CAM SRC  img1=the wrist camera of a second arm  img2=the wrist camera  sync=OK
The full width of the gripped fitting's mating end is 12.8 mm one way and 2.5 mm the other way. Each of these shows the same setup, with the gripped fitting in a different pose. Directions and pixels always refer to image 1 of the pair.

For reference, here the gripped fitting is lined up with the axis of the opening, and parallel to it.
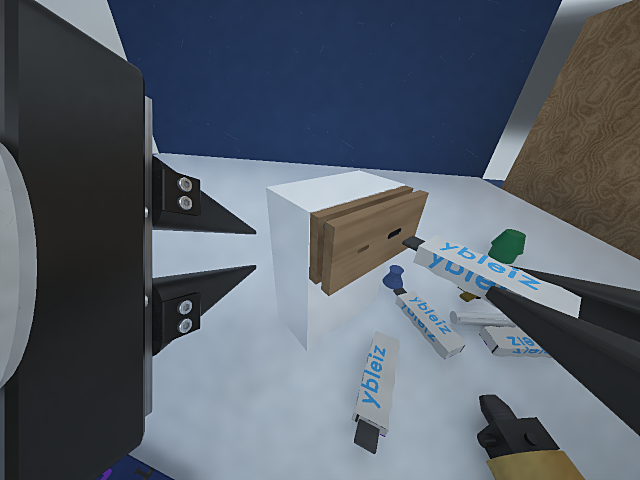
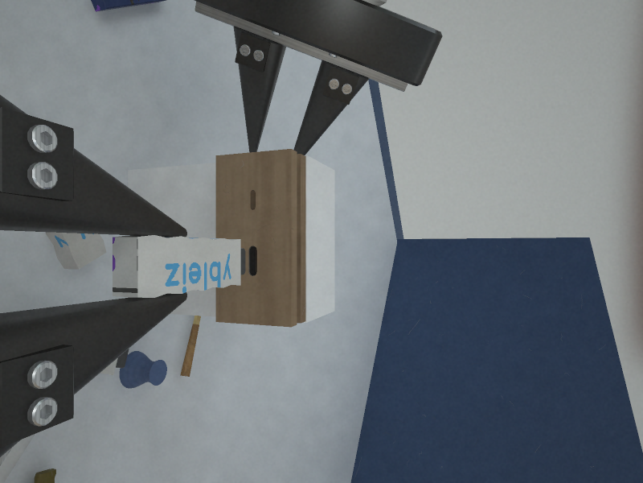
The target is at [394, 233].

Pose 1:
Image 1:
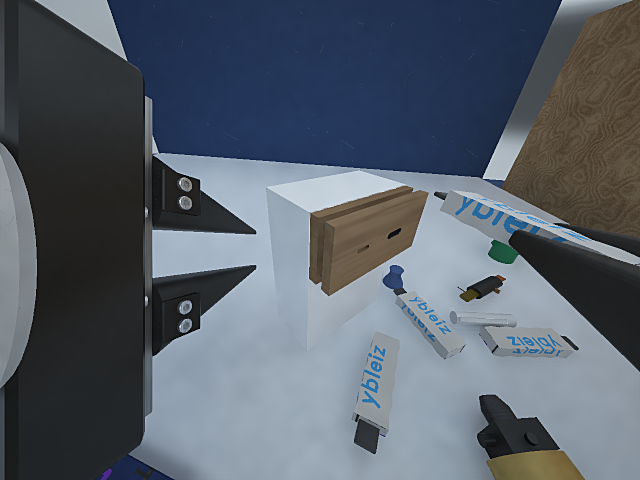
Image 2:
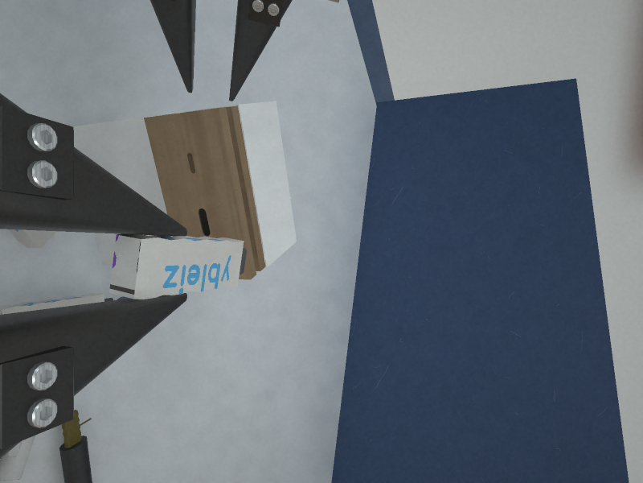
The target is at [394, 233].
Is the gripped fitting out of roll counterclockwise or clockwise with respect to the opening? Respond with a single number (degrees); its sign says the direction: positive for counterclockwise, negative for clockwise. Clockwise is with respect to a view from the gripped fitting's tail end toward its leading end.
-9.0

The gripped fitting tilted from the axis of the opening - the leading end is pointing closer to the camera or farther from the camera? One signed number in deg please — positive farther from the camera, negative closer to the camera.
+18.5

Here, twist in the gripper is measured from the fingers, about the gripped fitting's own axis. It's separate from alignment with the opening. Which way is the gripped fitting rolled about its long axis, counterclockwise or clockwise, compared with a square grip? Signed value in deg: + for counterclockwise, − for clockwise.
-9.0

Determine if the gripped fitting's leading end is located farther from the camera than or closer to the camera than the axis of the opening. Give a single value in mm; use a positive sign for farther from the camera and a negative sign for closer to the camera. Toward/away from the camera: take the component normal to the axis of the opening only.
+4.0

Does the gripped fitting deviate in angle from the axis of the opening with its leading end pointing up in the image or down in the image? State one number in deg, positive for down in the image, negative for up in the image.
-8.4
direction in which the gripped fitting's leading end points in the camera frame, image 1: [-0.34, -0.53, 0.78]

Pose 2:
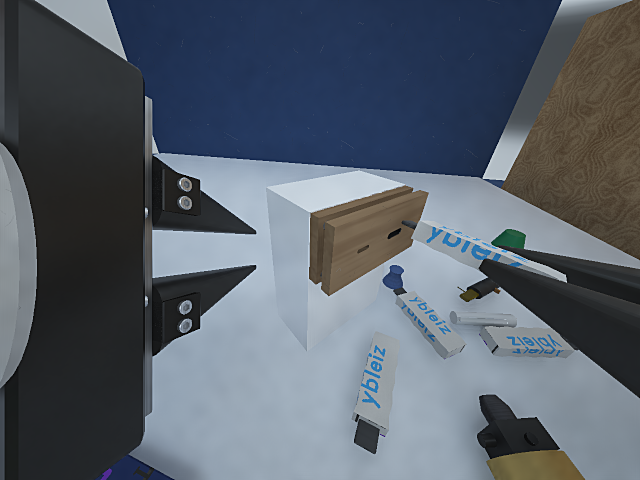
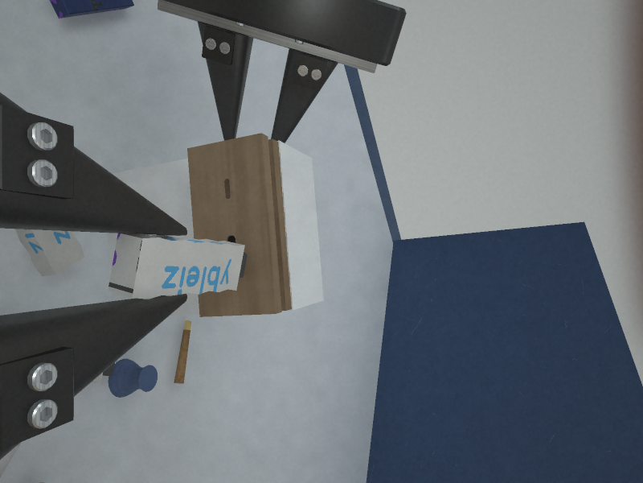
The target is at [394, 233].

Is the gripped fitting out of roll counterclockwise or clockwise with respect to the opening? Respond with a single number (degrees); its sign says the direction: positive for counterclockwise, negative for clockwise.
-16.0

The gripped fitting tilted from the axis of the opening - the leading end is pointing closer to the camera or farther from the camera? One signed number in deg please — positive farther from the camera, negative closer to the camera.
+1.8

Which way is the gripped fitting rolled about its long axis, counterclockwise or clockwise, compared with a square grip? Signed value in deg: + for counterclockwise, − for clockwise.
-10.9

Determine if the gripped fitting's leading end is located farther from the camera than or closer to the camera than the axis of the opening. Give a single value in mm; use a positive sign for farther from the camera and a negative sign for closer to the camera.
+3.8

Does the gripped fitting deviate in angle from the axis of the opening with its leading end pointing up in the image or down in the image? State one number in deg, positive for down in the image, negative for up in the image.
-0.9
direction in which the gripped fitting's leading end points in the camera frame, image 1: [-0.62, -0.45, 0.65]
